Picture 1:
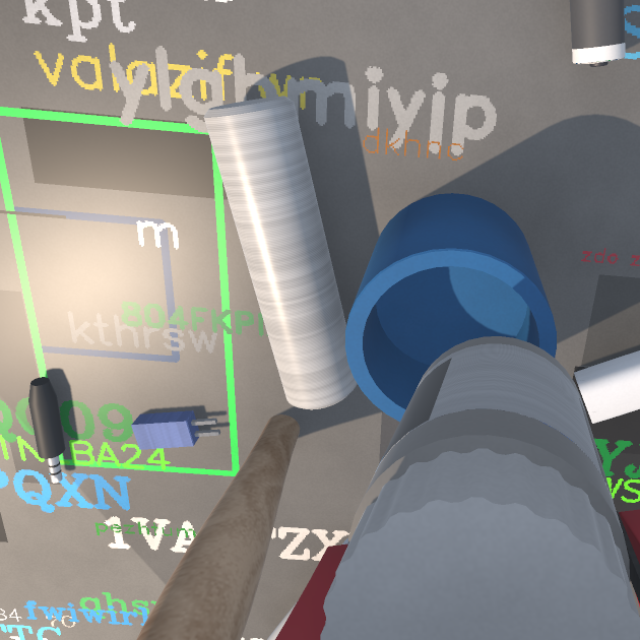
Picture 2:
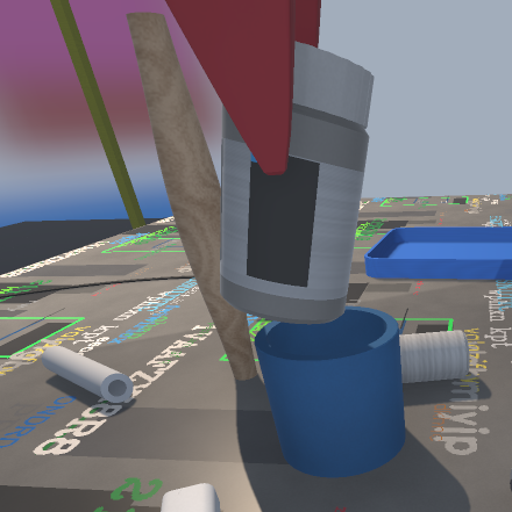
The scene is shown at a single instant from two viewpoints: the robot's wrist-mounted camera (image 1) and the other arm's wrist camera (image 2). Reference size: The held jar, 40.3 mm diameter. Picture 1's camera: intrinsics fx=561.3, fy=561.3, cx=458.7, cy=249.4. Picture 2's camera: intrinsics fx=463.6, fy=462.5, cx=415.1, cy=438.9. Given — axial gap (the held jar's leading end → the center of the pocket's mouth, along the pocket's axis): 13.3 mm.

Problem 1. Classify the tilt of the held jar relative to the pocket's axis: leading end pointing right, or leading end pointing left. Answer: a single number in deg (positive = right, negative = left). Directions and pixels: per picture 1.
5
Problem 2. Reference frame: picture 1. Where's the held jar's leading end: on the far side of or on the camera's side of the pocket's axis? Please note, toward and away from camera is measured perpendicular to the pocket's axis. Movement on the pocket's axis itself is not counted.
far side
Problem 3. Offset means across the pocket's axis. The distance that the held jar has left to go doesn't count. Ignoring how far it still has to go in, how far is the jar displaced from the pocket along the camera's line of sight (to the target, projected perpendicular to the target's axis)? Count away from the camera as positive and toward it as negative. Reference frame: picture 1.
+11 mm
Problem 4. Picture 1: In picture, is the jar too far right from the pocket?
Yes
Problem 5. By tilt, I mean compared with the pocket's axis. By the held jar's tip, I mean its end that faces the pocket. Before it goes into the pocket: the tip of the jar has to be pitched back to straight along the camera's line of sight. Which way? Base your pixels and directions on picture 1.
Toward the lens
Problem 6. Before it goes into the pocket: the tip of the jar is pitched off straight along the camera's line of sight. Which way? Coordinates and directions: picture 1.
Away from the lens
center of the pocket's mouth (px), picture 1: (451, 347)
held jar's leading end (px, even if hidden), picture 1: (497, 416)
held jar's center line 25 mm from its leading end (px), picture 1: (493, 469)
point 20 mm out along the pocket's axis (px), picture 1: (450, 395)
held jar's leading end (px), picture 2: (284, 305)
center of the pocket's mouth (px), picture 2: (327, 329)
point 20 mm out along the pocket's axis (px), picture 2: (318, 275)
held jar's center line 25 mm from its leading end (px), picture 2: (290, 226)
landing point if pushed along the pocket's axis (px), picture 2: (291, 342)
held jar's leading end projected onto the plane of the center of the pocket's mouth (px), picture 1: (493, 384)
